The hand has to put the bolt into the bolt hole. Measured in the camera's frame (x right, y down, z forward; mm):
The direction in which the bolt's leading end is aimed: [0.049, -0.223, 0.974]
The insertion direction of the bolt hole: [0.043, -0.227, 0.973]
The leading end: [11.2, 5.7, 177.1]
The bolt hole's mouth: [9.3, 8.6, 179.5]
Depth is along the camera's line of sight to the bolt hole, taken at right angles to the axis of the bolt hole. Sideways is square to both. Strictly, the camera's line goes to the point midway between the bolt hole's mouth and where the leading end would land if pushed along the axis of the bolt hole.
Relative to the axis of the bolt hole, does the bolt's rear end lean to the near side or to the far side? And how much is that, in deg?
0.3° to the near side
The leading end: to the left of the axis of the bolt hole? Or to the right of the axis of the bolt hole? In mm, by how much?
2 mm right
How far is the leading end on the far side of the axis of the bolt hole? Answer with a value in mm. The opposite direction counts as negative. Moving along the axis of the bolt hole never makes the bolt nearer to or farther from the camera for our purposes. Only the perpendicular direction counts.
-3
